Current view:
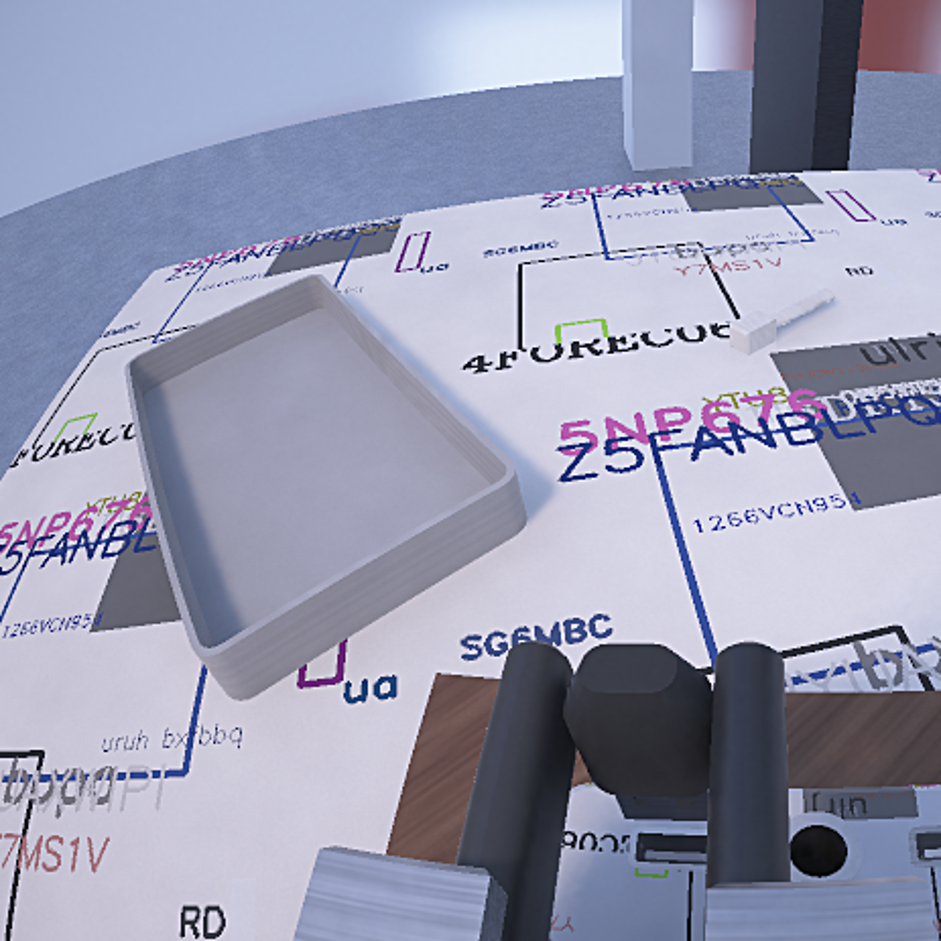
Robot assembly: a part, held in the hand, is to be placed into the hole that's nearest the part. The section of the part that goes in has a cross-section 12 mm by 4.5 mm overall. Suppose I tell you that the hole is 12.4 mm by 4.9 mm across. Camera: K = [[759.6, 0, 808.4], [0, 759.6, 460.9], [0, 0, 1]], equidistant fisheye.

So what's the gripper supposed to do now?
Swing the part's tail end 3 deg to the right and 3 deg toward the viewer, pivoting on its leading end. Shift the part 1 mm away from the viewer. Then slide it straight in.
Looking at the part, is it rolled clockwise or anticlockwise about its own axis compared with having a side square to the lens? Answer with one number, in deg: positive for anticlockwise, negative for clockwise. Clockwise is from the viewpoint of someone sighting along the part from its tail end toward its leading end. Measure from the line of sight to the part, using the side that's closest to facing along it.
-20
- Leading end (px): [670, 806]
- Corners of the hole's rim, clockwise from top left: [637, 832], [718, 836], [717, 865], [635, 861]
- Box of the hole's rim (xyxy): [635, 832, 718, 865]
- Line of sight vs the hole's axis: 22 deg
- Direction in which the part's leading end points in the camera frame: [0.00, 0.79, 0.61]
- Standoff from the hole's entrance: 17 mm
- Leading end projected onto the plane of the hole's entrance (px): [680, 852]
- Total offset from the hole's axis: 1 mm
